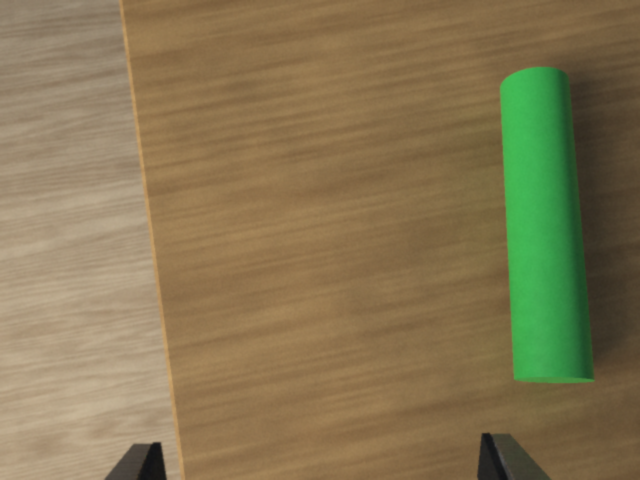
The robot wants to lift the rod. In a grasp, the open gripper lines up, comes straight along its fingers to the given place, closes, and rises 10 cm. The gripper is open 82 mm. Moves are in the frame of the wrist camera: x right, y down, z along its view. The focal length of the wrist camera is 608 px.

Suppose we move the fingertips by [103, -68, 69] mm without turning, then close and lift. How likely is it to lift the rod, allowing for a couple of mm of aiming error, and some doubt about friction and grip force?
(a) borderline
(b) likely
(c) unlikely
c
